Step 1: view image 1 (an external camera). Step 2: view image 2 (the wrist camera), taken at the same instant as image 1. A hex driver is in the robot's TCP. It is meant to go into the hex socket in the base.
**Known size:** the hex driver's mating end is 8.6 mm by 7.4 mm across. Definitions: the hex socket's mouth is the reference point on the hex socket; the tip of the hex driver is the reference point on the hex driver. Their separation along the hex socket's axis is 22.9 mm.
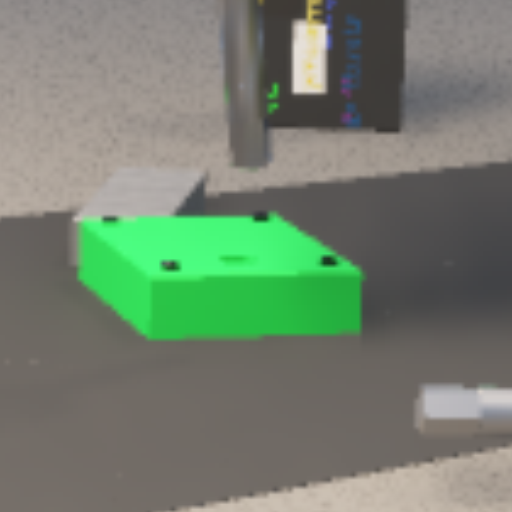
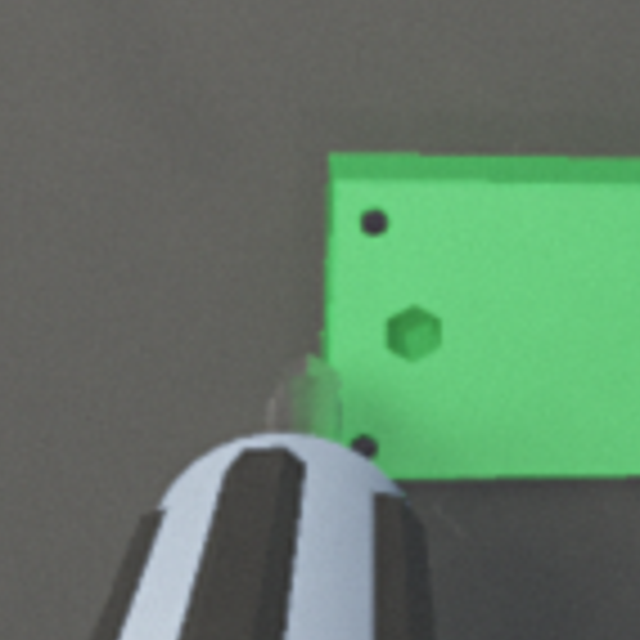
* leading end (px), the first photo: (252, 164)
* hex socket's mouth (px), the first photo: (238, 260)
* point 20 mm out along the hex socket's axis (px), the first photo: (242, 165)
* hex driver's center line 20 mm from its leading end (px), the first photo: (243, 68)
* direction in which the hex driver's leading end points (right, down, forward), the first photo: [0.08, 0.94, 0.33]
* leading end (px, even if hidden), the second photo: (309, 385)
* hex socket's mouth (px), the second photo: (413, 334)
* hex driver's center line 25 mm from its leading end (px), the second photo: (300, 450)
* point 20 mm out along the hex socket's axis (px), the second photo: (430, 395)
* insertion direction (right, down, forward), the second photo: [0.01, -0.34, 0.94]
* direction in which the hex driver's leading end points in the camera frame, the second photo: [0.09, -0.19, 0.98]
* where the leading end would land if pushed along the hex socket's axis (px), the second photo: (302, 315)
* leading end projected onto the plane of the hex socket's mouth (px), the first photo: (247, 276)

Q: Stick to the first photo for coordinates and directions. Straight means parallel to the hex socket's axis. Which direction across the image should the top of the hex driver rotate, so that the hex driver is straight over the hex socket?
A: Right

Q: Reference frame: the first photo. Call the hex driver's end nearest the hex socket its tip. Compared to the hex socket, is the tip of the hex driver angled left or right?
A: Right.

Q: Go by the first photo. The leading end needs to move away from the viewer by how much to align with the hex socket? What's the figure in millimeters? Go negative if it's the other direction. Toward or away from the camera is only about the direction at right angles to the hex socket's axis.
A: +16

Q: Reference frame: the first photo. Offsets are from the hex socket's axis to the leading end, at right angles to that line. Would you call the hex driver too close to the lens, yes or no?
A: Yes

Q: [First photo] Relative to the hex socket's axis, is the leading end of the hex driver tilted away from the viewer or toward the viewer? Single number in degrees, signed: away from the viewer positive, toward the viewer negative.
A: +7.2

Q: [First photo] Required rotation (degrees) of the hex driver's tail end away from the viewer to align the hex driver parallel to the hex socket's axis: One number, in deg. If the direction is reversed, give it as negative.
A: +7.2

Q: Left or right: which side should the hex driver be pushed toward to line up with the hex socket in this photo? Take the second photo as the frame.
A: right
